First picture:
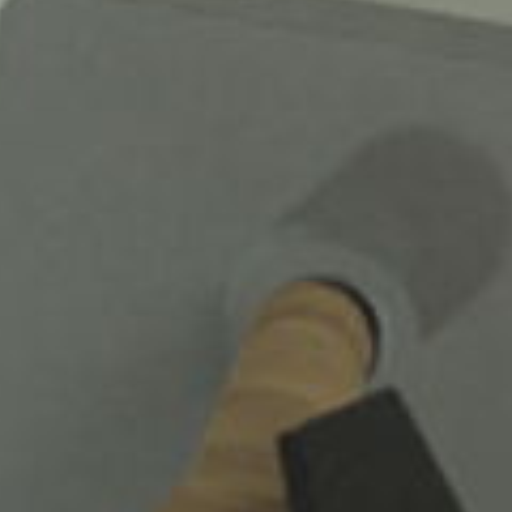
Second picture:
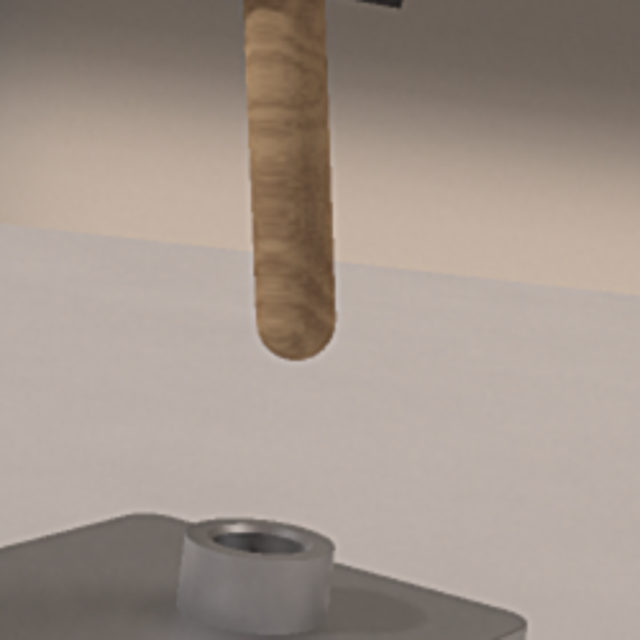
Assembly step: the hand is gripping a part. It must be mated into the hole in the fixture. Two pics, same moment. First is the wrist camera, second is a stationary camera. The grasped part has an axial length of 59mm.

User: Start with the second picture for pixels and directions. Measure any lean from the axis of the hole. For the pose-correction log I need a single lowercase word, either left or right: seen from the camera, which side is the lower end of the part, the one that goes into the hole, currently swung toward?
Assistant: right
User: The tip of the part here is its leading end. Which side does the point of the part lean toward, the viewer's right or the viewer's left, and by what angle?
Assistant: The viewer's right, 9°
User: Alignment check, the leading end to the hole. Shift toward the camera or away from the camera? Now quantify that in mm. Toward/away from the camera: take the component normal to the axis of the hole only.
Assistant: Toward, 8.9 mm
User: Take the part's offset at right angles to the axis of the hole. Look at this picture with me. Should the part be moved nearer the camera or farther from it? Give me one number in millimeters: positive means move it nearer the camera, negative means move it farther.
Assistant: +8.9 mm
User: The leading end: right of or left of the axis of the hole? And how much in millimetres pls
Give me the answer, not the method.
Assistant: Right, 2.1 mm
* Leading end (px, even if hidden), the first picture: (316, 323)
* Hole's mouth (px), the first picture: (322, 341)
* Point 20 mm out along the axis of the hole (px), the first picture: (330, 416)
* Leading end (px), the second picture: (297, 359)
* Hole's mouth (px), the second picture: (260, 538)
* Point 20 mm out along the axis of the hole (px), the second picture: (278, 387)
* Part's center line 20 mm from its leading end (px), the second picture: (291, 209)
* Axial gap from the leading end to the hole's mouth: 22.3 mm
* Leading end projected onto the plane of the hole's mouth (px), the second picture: (278, 522)
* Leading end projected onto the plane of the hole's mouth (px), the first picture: (308, 250)
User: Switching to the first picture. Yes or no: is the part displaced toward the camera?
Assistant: Yes
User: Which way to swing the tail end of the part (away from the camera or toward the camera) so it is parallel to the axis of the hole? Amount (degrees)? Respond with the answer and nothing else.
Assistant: Toward, 2 degrees
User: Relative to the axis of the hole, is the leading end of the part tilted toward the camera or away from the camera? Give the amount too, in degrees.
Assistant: Toward, 2 degrees
